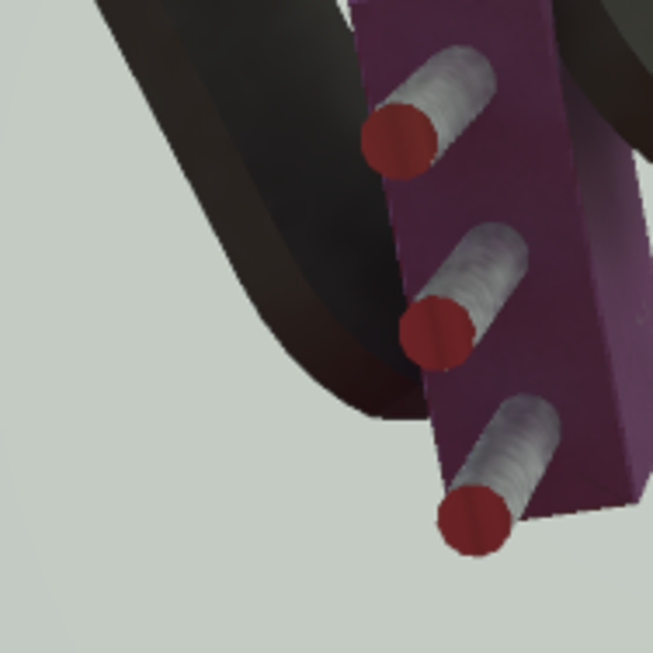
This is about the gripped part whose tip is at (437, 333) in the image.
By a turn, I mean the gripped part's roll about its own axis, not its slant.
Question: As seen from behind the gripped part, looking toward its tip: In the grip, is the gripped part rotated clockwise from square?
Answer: No

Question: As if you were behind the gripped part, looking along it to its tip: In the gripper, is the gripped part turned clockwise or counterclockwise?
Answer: Counterclockwise

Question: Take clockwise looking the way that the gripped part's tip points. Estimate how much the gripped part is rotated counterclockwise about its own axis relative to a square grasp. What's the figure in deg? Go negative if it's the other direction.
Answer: 29
